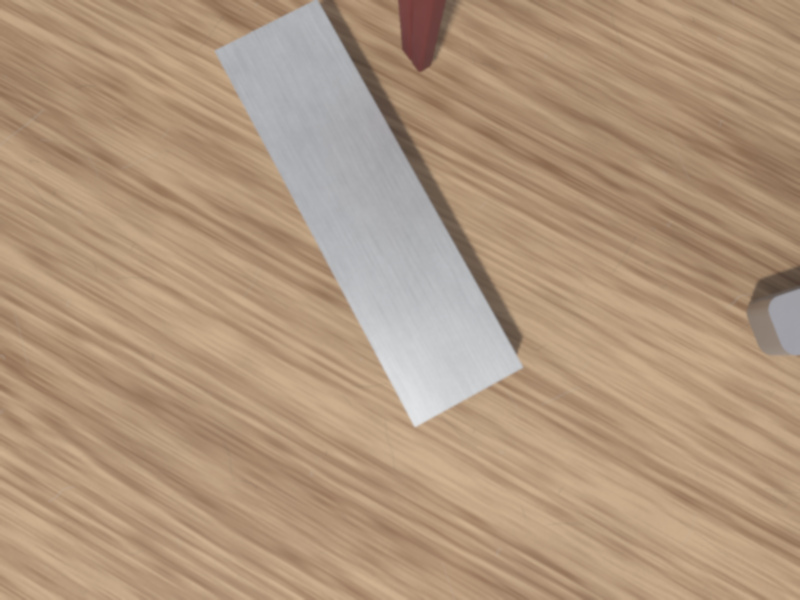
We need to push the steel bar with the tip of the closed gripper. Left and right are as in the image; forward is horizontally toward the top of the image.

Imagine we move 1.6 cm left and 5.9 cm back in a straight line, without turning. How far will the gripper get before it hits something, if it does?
About 2.5 cm
